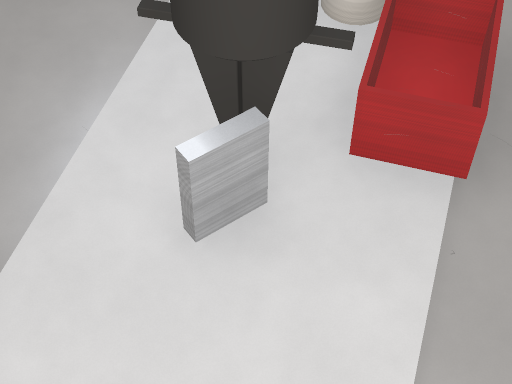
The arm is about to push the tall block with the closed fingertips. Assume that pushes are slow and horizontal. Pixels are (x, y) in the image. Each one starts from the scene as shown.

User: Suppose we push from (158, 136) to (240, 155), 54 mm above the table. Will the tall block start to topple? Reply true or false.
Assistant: true

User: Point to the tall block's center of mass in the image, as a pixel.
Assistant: (224, 176)

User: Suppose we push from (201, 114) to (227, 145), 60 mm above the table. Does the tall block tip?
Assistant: Yes.
